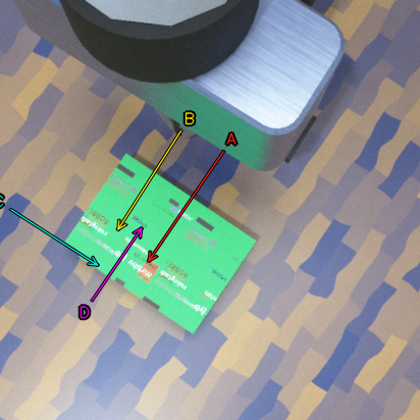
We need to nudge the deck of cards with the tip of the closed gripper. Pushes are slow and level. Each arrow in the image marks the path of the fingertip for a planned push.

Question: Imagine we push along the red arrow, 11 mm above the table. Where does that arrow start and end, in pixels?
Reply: From [223, 151] to [148, 260]

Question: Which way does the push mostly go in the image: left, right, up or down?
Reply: down

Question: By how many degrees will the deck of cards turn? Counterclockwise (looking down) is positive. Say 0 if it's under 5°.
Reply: 0
